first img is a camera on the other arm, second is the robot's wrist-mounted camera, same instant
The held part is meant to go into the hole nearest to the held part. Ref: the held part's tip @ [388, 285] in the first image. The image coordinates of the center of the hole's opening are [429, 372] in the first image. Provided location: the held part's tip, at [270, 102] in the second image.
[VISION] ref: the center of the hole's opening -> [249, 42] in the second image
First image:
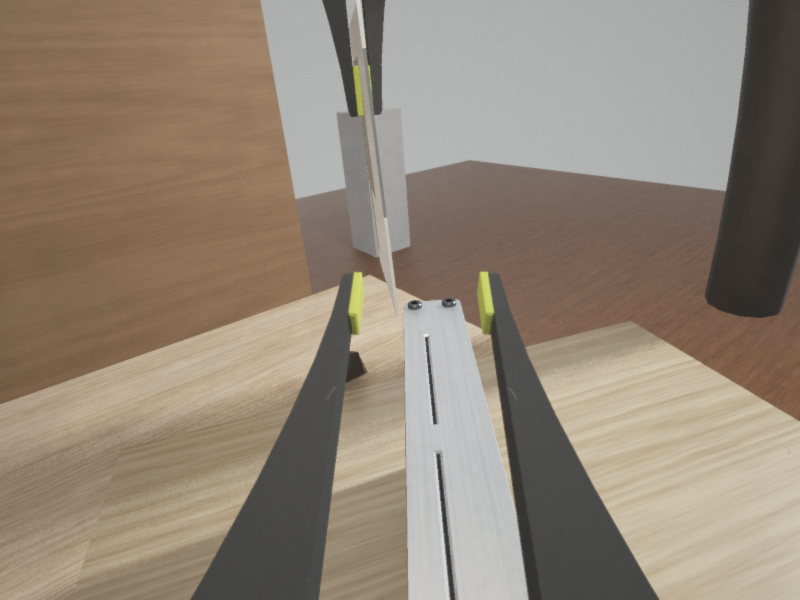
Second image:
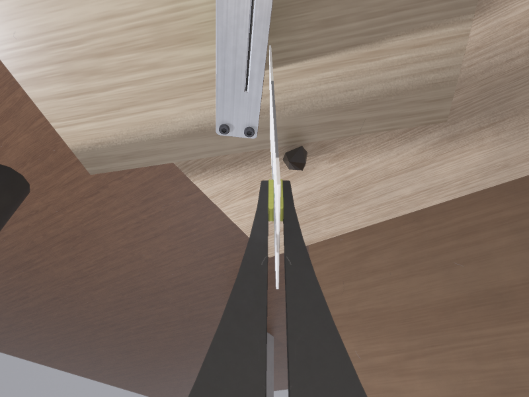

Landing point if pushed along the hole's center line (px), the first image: [394, 350]
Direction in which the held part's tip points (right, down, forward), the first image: [0.11, 0.90, 0.42]
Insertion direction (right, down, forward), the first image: [0.07, 0.90, 0.44]
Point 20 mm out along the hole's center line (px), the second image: [247, 57]

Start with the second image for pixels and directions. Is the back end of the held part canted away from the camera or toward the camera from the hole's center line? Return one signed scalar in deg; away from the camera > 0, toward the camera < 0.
1.3

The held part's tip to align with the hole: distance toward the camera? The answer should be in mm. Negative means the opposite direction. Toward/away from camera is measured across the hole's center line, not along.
17

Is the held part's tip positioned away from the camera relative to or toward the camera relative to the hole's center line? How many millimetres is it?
17 mm away
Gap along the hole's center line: 28 mm
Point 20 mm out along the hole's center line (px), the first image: [427, 324]
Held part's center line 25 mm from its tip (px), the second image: [272, 131]
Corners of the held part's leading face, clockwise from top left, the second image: [269, 48], [271, 48], [271, 144], [270, 144]

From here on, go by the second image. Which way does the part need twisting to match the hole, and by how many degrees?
Clockwise, 7.9°

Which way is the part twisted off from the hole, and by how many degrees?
Counterclockwise, 7.9°
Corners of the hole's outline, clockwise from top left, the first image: [424, 336], [427, 336], [436, 420], [432, 421]
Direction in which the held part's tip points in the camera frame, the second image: [-0.01, -0.73, 0.68]
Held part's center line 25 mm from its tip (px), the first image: [379, 219]

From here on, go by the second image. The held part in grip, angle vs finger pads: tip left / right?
Left
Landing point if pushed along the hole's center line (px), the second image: [270, 77]

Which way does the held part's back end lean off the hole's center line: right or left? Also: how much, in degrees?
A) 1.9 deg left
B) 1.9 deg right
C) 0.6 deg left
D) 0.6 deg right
B

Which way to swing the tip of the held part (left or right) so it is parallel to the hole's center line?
Right

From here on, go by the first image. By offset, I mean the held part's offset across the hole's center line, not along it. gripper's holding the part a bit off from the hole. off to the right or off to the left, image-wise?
to the left

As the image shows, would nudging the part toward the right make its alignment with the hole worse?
No

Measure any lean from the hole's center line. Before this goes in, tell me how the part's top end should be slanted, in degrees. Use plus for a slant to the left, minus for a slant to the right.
-1.9°

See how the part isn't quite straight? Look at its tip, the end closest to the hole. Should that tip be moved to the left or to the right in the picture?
Left
